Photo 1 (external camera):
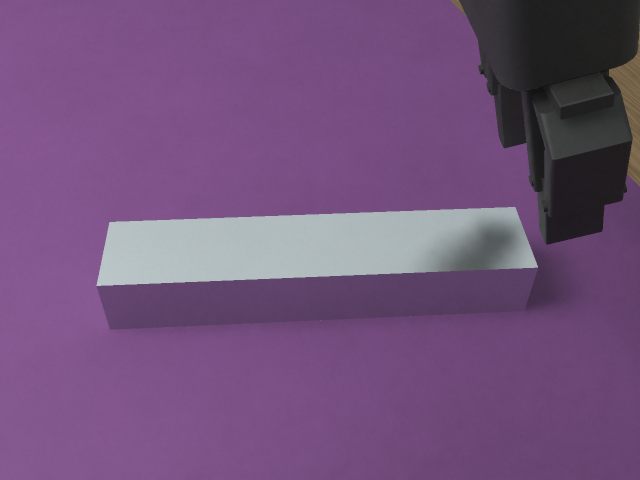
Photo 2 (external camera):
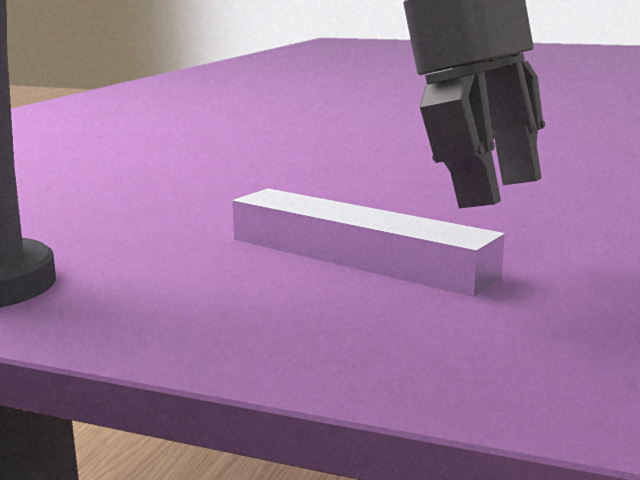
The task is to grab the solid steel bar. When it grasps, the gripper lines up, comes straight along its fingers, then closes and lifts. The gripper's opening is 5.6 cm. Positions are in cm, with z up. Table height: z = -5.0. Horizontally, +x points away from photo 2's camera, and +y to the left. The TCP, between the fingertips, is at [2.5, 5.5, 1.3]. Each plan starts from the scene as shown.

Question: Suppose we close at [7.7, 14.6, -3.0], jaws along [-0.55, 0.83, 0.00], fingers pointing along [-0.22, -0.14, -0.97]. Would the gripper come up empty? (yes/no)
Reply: yes

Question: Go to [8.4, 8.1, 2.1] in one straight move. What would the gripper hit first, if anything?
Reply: Nothing
